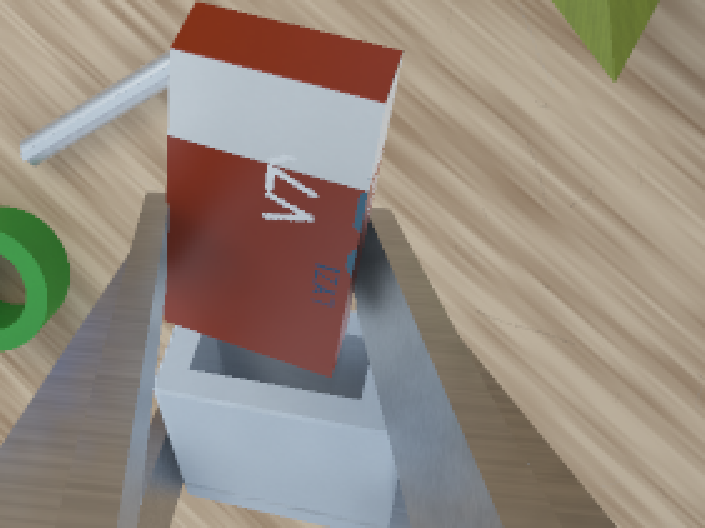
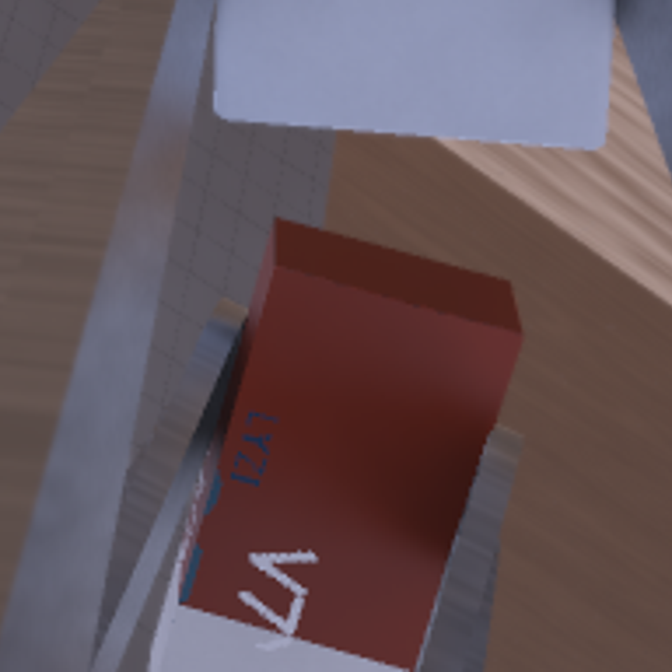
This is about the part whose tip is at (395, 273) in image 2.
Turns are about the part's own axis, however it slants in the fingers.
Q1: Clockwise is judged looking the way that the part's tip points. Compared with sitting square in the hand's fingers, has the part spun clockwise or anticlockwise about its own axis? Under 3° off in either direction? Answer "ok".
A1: clockwise
